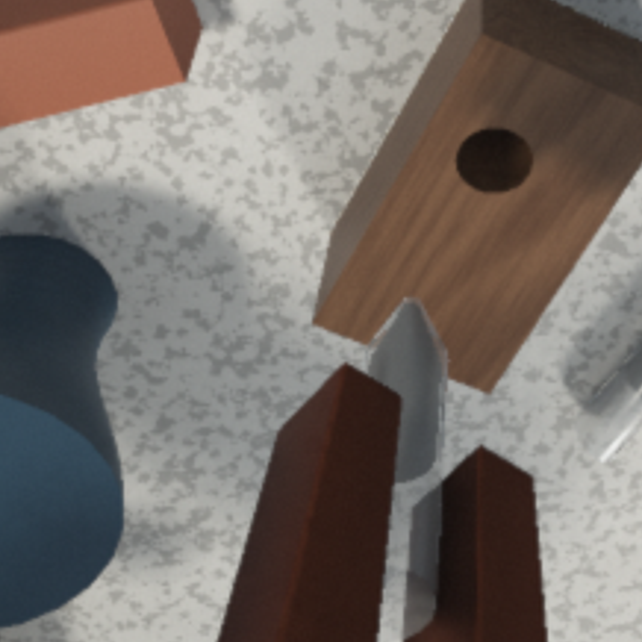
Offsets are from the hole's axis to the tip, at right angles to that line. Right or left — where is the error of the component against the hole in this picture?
Left
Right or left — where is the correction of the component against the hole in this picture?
Right
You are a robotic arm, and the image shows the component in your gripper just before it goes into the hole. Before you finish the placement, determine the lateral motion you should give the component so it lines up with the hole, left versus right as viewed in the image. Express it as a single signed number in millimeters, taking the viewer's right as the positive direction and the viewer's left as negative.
+11 mm
